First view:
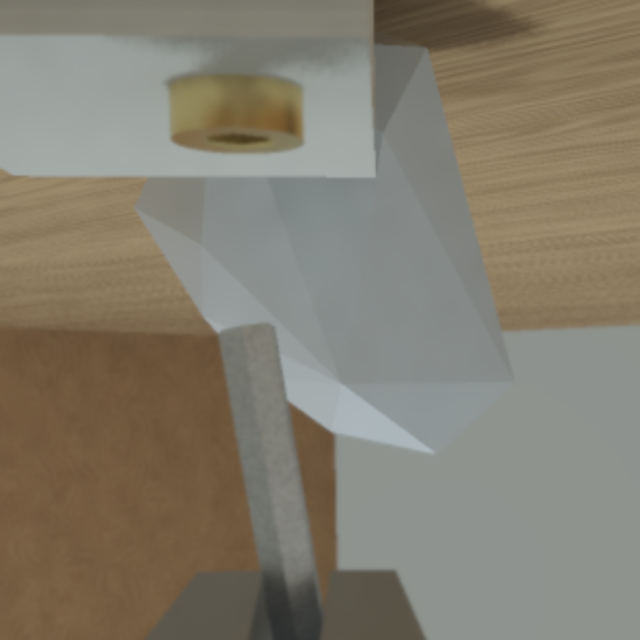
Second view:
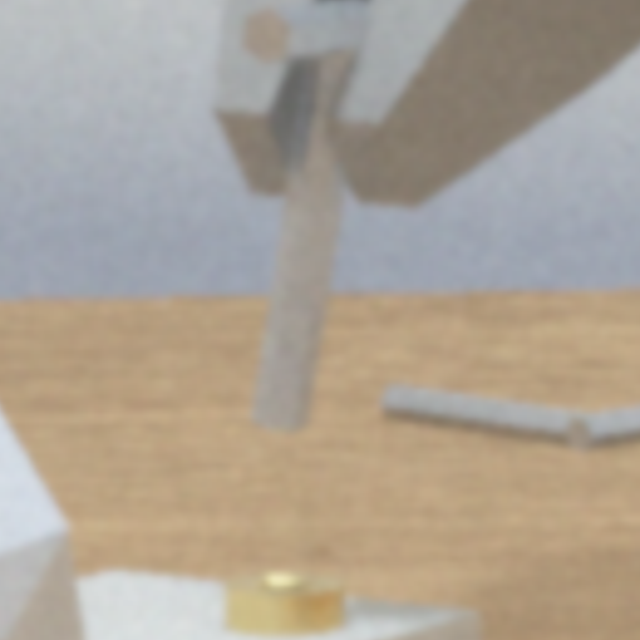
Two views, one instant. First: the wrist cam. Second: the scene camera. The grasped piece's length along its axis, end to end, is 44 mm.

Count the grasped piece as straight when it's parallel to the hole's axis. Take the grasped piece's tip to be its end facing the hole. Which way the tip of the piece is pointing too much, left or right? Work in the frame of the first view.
It points too much to the left.

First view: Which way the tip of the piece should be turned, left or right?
It should be turned to the right.

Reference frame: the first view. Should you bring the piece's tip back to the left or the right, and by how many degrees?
The right, 9°

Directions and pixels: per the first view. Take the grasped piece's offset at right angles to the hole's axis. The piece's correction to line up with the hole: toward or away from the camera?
Toward

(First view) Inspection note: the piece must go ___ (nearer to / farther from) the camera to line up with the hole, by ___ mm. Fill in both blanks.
Nearer to, 2 mm

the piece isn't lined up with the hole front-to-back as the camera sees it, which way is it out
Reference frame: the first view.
back, away from the camera
